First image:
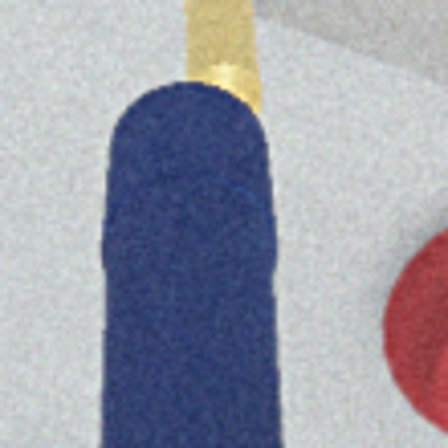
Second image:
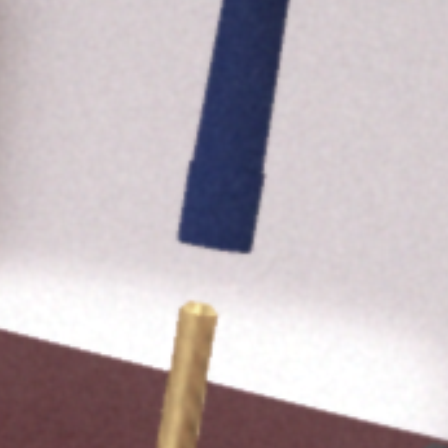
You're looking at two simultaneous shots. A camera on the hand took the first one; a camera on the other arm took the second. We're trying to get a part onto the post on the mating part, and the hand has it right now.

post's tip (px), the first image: (224, 108)
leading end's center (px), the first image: (188, 152)
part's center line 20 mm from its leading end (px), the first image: (190, 295)
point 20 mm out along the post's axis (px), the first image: (232, 233)
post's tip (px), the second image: (200, 303)
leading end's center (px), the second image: (214, 246)
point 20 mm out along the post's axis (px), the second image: (218, 193)
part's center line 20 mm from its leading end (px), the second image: (232, 136)
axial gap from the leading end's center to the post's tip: 10.2 mm
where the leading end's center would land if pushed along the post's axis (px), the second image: (204, 301)
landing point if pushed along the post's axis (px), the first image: (187, 93)

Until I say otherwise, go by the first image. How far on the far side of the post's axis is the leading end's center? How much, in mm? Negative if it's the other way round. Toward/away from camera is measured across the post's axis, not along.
-1.7

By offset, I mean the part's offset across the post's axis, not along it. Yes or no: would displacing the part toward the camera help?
No

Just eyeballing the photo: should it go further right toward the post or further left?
It should go further right.

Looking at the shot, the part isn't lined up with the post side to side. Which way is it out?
Left

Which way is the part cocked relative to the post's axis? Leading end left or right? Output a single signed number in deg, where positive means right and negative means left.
0.1

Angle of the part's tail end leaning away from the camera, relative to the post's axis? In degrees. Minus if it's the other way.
-0.2

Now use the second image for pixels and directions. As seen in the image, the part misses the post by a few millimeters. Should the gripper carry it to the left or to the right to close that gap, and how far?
To the left, 0.8 mm

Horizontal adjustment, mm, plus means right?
-0.8 mm
